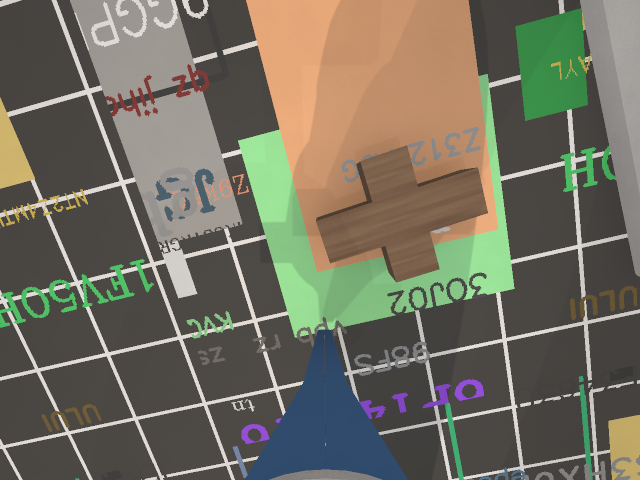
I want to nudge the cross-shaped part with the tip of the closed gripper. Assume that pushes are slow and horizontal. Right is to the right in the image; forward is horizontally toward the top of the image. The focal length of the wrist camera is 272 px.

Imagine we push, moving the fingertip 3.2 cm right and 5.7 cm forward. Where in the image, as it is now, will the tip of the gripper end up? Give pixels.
(386, 231)

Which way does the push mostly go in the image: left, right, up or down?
up

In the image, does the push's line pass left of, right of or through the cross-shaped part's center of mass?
Through it

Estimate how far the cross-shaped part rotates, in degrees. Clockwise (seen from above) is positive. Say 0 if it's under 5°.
0
